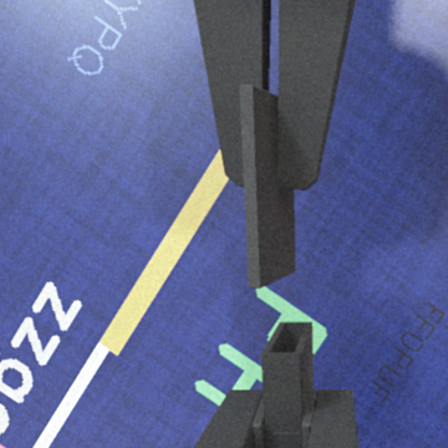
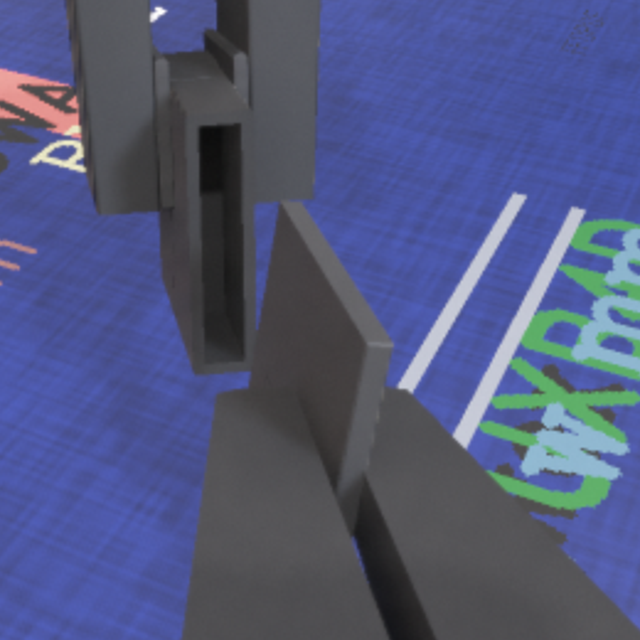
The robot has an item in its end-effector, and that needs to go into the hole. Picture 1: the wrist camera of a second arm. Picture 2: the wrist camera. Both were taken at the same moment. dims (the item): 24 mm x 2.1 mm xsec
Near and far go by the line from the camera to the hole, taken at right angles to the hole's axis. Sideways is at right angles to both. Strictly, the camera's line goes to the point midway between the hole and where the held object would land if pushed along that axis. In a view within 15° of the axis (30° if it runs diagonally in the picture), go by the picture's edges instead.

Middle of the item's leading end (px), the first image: (274, 279)
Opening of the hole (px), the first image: (289, 336)
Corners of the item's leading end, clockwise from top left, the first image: (248, 288), (286, 272), (295, 272), (260, 289)
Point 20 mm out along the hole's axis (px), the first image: (285, 226)
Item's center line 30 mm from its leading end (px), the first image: (268, 106)
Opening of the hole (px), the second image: (222, 247)
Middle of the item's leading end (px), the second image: (270, 317)
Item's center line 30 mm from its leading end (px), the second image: (344, 474)
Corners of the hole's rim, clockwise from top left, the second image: (198, 126), (241, 123), (245, 361), (204, 364)
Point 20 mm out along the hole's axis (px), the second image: (259, 327)
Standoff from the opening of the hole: 10.1 mm
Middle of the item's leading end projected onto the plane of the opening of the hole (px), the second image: (250, 278)
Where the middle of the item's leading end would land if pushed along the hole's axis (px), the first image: (276, 332)

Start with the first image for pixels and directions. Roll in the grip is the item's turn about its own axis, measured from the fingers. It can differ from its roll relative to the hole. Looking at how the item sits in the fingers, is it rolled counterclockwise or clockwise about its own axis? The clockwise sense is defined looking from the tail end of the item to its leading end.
Clockwise

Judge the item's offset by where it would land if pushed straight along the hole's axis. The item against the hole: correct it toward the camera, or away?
toward the camera

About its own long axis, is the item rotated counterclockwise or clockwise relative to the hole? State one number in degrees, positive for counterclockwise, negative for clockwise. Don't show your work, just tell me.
-9.6

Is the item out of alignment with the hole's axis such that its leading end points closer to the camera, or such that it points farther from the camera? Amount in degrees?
Farther, 0.1 degrees

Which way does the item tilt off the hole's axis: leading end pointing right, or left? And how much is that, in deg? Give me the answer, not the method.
Left, 0.5 degrees

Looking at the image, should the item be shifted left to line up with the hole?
No

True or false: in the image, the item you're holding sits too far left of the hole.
True

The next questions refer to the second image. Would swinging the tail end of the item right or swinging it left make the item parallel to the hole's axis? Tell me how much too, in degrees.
Right, 0.5 degrees
